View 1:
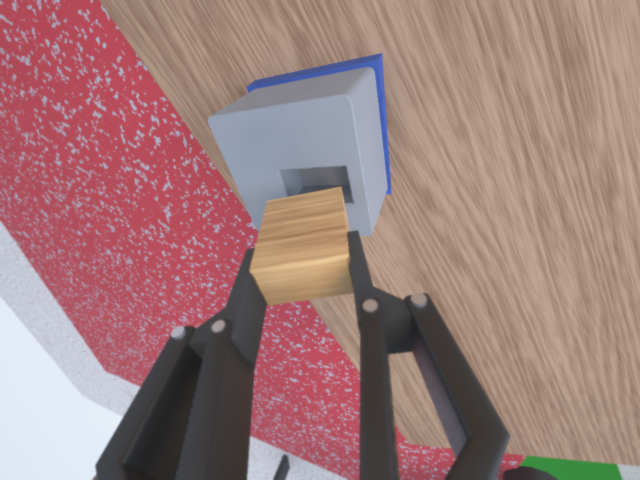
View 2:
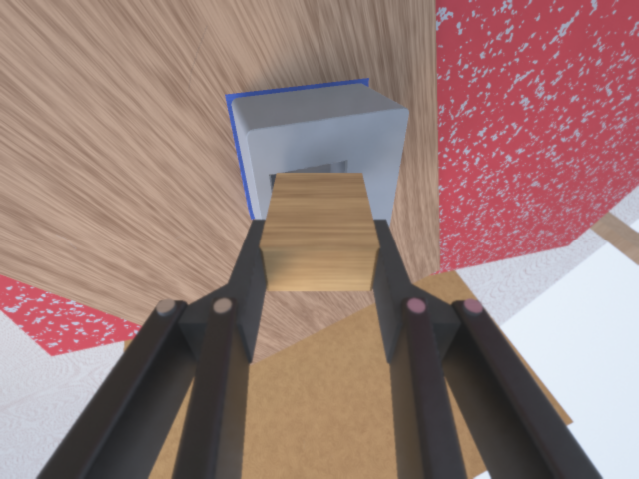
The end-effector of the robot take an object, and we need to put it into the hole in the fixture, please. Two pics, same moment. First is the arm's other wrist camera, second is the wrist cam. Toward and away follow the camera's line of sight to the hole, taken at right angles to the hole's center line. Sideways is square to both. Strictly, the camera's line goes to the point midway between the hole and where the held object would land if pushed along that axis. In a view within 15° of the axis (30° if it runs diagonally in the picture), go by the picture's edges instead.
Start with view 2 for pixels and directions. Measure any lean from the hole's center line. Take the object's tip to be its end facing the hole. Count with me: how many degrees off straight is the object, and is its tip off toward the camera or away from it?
10 degrees, away from the camera.
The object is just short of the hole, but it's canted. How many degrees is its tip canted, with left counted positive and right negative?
-17°
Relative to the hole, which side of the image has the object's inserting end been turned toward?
Right
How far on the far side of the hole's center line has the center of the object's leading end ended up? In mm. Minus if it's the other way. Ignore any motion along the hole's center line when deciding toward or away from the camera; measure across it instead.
-5.2
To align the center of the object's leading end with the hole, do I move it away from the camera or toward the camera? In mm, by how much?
away, 5.2 mm
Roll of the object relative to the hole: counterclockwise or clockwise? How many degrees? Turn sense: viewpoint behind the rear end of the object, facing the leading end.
clockwise, 1°
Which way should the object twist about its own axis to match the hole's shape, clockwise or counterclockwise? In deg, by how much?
counterclockwise, 1°
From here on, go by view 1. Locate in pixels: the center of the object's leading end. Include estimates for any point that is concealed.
[308, 210]
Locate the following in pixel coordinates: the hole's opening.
[315, 187]
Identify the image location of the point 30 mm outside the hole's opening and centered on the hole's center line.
[295, 217]
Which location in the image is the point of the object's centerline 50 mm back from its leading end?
[305, 273]
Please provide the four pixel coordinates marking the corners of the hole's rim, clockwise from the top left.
[278, 171], [345, 166], [352, 204], [289, 204]
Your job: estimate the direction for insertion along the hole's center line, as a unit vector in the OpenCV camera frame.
[0.33, -0.64, 0.69]
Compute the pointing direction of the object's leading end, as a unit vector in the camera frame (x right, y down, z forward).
[0.00, -0.63, 0.78]
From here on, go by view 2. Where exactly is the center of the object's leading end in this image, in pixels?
[319, 192]
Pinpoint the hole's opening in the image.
[310, 187]
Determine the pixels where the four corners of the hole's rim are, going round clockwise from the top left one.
[270, 175], [346, 161], [344, 198], [276, 213]
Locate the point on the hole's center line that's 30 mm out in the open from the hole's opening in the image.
[330, 218]
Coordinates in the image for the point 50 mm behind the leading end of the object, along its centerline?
[319, 260]
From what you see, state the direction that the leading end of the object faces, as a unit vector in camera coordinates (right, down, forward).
[0.00, -0.64, 0.77]
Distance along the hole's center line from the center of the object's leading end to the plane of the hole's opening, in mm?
15.0 mm
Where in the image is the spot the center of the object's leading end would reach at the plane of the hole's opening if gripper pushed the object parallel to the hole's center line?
[310, 178]
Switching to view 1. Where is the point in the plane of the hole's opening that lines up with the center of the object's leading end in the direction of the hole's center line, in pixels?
[317, 195]
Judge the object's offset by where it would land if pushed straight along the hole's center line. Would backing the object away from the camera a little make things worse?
Yes
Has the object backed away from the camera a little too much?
Yes
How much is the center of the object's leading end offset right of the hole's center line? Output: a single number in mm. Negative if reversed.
3.9
